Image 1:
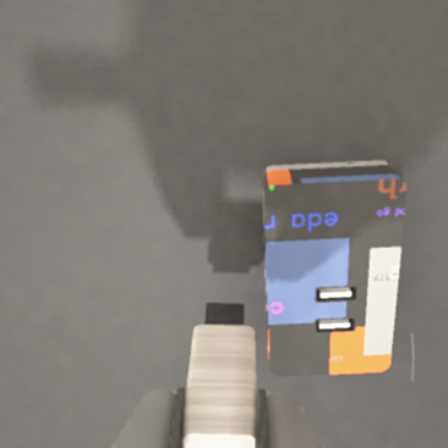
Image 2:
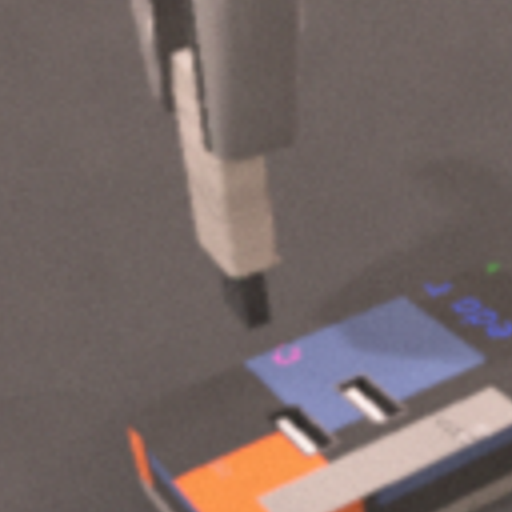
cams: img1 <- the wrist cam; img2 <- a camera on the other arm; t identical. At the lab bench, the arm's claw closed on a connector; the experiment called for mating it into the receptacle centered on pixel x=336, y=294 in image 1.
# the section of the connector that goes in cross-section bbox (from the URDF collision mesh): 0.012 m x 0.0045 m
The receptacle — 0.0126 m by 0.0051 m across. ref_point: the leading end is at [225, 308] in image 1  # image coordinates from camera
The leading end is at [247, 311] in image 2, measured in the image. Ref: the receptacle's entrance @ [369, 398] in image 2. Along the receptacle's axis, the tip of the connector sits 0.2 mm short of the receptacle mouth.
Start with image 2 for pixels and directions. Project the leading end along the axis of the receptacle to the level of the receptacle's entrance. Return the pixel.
[247, 312]
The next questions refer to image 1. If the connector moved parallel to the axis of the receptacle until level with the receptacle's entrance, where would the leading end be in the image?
[225, 307]
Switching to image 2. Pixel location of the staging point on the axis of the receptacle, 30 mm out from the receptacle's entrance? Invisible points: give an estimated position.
[352, 231]
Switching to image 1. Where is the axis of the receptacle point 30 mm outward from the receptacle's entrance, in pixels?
[358, 369]
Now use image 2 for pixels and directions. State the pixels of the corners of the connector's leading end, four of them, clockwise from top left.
[223, 301], [246, 293], [272, 322], [248, 331]
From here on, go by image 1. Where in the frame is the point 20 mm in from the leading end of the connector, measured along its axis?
[223, 356]
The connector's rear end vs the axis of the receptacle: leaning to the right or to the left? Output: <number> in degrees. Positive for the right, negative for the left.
0
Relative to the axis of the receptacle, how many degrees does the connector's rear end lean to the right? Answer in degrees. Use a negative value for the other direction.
0
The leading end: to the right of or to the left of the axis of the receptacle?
Left
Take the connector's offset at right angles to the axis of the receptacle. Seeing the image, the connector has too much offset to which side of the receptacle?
The left
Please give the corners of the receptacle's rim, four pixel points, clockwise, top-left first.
[316, 288], [356, 286], [355, 299], [316, 301]
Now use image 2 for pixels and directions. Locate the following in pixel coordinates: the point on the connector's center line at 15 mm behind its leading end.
[235, 236]
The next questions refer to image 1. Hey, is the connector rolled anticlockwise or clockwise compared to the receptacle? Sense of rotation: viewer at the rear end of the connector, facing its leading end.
Clockwise
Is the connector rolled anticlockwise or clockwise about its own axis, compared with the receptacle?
Clockwise
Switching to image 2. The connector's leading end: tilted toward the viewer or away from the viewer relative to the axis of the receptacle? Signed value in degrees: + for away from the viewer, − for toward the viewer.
0
